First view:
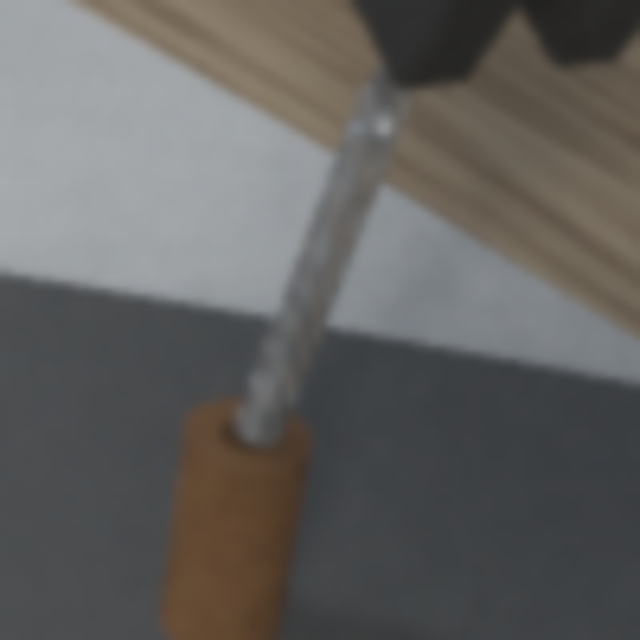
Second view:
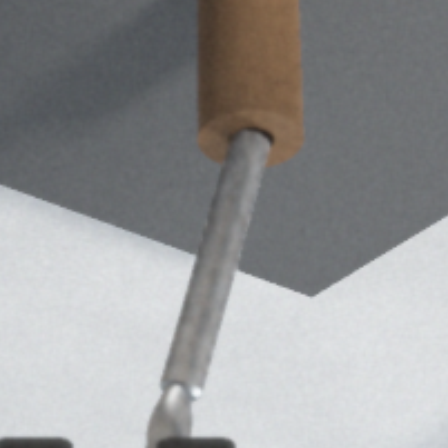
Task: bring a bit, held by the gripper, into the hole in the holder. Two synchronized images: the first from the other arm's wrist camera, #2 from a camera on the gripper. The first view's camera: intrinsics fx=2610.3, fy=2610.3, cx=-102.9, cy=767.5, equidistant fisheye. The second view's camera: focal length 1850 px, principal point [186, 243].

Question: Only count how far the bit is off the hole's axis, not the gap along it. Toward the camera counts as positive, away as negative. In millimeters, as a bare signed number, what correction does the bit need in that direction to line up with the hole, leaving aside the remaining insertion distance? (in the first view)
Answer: -0.8
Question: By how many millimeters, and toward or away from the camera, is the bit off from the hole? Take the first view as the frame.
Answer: 0.8 mm toward the camera.
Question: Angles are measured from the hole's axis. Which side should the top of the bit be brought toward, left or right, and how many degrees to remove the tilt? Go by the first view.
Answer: Left, 11.4°
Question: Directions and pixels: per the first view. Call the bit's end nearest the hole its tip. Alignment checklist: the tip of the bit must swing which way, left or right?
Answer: right
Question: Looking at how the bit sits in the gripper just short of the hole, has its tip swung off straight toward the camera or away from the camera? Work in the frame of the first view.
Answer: Its tip has swung 8.6° toward the camera.
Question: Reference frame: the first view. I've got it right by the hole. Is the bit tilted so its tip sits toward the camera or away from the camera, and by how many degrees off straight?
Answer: Tip toward the camera, 8.6°
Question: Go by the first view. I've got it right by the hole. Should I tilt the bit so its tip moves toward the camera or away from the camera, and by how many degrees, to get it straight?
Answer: Tip away from the camera, 8.6°
